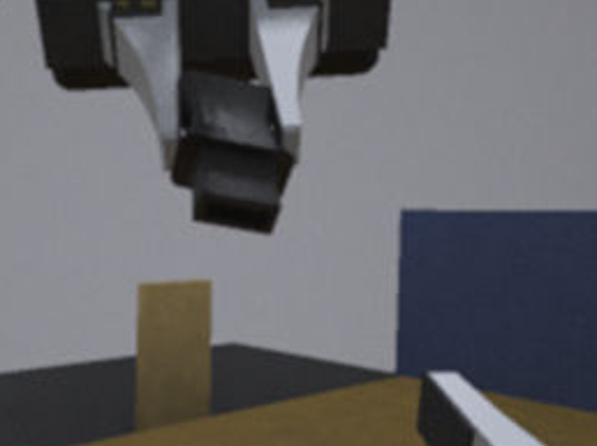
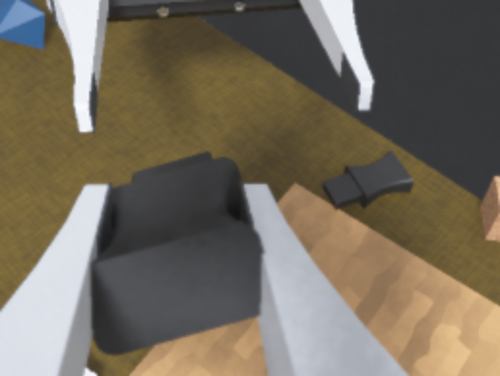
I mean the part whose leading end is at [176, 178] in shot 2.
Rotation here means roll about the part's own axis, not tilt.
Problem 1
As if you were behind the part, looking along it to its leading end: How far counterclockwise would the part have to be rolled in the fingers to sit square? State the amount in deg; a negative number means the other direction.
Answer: -16
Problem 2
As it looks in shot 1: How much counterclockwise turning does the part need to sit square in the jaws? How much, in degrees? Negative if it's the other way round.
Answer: 16
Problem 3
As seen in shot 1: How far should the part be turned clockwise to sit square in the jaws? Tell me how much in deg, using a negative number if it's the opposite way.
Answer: -16
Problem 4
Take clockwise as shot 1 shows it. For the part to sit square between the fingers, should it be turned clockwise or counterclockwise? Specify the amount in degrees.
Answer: 16° counterclockwise
